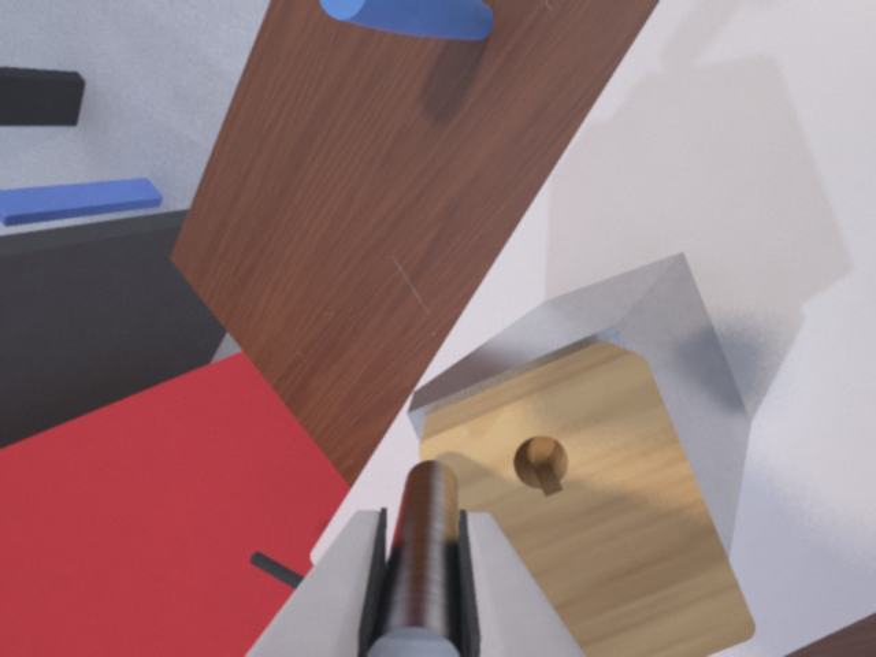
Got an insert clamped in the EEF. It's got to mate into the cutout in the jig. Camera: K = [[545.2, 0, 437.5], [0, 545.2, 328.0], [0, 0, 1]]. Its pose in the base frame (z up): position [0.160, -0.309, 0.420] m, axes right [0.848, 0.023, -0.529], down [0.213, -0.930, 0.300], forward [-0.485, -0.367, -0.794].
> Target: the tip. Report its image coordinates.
[431, 485]
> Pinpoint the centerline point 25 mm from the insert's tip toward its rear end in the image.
[425, 543]
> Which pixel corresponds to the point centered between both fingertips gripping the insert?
[422, 546]
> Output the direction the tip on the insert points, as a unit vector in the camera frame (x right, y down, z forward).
[0.02, -0.09, 1.00]
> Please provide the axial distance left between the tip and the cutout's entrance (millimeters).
12.3
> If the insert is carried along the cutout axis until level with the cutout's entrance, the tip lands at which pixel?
[433, 465]
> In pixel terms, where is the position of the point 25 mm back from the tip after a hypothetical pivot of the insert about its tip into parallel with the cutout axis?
[425, 543]
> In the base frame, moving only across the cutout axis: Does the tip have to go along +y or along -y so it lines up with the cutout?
+y
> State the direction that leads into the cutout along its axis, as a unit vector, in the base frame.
[-0.48, -0.28, -0.83]
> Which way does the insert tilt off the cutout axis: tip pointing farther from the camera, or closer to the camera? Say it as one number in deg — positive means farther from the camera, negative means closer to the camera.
0.0
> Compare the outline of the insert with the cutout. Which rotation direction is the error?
Clockwise
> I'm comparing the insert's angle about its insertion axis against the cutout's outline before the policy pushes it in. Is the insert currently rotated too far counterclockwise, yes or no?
No.
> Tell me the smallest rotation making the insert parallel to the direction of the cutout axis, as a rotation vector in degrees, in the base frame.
[0, 0, 0]
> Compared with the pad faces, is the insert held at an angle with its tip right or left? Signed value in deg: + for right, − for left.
2.1
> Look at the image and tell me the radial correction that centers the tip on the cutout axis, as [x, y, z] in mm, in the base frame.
[21.3, 1.6, -12.9]
